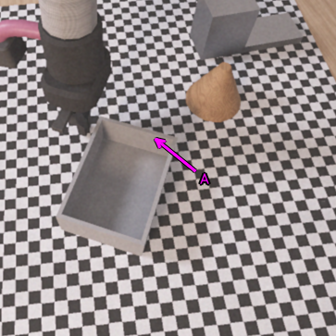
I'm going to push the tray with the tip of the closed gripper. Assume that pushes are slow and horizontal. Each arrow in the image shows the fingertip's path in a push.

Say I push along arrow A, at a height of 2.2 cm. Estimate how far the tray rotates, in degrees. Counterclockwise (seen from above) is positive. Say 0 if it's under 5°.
19
